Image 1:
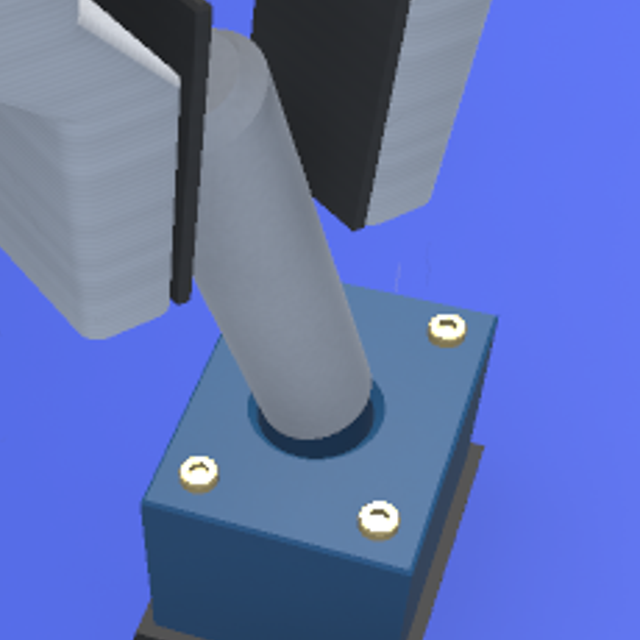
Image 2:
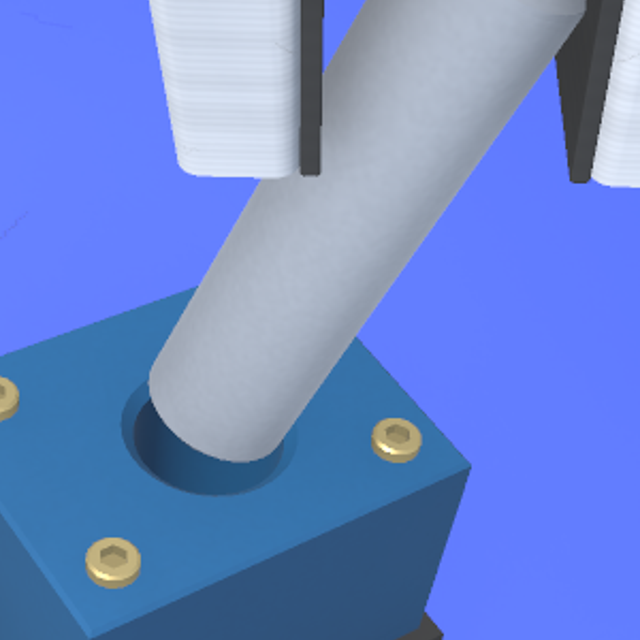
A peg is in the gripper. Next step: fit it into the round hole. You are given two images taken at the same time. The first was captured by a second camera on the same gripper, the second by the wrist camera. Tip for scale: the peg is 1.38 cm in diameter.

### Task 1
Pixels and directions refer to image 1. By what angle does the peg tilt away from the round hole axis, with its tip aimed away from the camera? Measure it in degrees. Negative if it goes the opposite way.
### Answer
13
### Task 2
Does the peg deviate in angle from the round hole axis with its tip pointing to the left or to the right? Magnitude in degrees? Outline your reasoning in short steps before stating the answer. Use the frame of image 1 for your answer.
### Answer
Tip at [318, 396]
30 mm back along its center line: [257, 252]
If it were straight, that would be at [331, 197]
The difference has a component of 70.0 px to the left
At about 9.87 px/mm, that's 70.0 / 9.87 = 7.1 mm
Its back end leans asin(7.1 / 30) = 14° that way, so its tip points to the right
So: 14° right
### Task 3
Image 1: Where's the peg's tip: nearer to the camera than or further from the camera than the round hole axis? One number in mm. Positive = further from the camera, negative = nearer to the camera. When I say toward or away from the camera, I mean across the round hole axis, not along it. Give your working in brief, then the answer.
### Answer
Image 1: tip at [318, 396], round hole at [315, 406]
Image 2: tip at [208, 416], round hole at [210, 428]
Let g be the gap along the axis, d the offset away from image 1's camera, and s the offset to the right in image 1
s ≈ 0.2 mm
In image 1 it looks 1.3 mm out along the axis: 0.66 g + 0.75 d = 1.3
In image 2 it looks 1.1 mm out along the axis: 0.68 g - 0.58 d + 0.45 s = 1.1
Solving: g = 1.7 mm, d = 0.2 mm
So: 0.2
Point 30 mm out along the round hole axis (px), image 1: [328, 211]
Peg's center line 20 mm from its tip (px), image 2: [303, 269]
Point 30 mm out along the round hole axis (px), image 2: [241, 174]
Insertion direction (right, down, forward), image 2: [-0.15, 0.58, 0.80]
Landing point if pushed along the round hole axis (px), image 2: [207, 428]
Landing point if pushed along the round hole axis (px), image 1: [317, 405]
